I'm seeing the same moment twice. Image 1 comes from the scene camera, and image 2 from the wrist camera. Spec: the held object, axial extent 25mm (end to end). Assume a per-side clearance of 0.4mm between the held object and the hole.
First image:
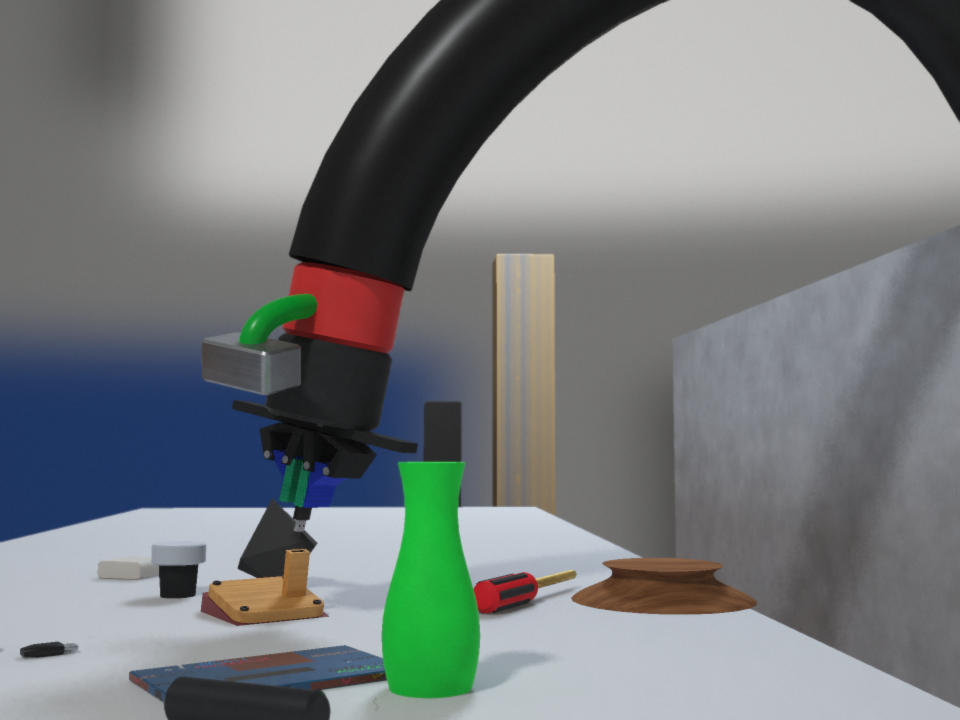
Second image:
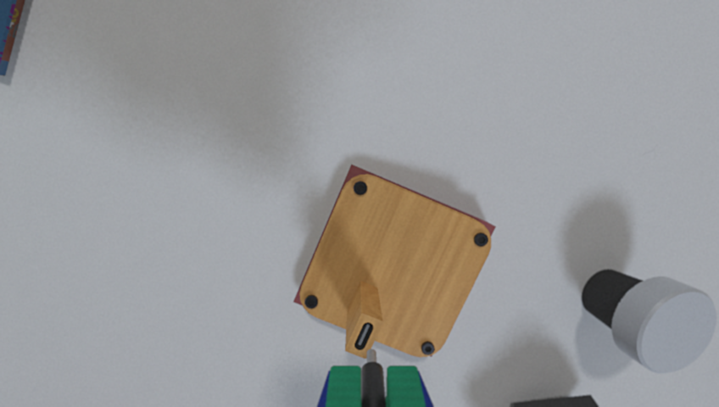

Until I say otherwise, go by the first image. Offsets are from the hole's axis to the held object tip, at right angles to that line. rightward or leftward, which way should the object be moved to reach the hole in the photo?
rightward

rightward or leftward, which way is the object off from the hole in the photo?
leftward

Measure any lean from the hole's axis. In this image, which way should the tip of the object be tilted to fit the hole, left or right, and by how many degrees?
Right, 5 degrees

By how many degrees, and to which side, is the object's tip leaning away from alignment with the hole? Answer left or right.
5 degrees, left

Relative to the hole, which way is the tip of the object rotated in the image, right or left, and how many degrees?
Left, 5 degrees

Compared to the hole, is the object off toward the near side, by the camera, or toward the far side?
Toward the far side, 2 mm.

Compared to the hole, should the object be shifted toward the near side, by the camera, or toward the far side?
Toward the near side, 2 mm.

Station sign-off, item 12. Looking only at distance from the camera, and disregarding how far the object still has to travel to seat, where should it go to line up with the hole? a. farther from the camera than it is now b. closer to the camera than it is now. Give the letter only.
b

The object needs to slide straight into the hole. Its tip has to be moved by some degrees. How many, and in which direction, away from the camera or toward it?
5 degrees, away from the camera.

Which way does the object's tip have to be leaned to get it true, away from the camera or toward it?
Away
